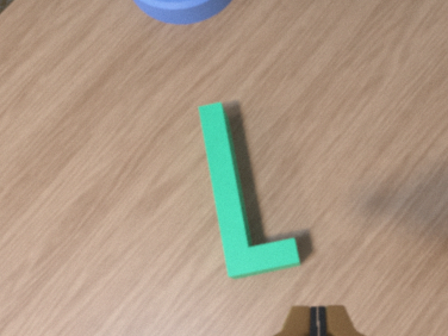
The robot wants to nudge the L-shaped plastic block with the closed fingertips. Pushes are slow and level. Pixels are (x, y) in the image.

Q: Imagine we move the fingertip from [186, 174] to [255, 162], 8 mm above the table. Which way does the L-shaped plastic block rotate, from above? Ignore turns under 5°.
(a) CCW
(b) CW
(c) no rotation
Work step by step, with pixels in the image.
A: In the image, it goes mostly right.
The center of mass is at [237, 204].
The push's line passes above the center of mass.
Pushing right, above the center of mass, turns it clockwise.
Answer: b
